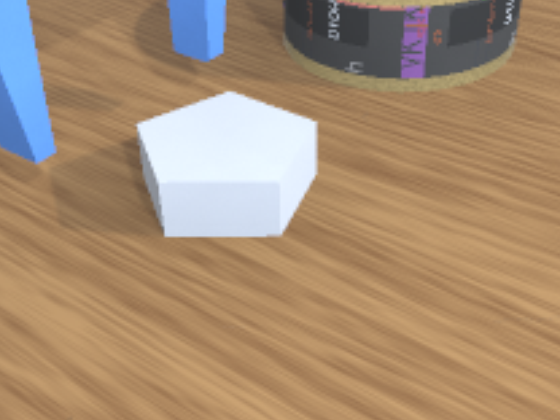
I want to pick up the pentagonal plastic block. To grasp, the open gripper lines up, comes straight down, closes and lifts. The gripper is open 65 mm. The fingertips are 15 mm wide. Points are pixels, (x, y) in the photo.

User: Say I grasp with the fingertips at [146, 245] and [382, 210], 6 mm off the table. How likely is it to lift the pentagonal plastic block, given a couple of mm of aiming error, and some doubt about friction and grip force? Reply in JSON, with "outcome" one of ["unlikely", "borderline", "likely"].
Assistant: {"outcome": "borderline"}
